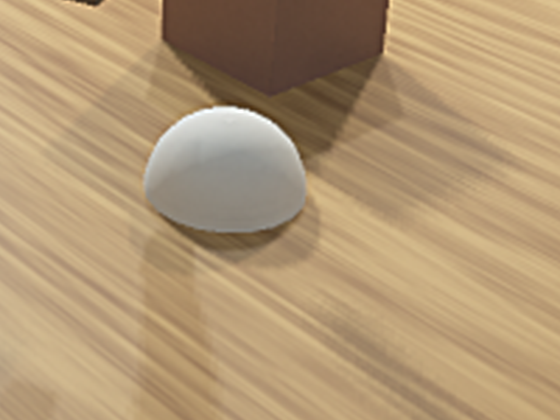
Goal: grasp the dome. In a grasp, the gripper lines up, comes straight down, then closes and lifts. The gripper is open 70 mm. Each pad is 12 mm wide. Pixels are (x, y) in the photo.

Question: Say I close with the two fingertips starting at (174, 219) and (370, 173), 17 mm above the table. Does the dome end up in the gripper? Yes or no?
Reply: No
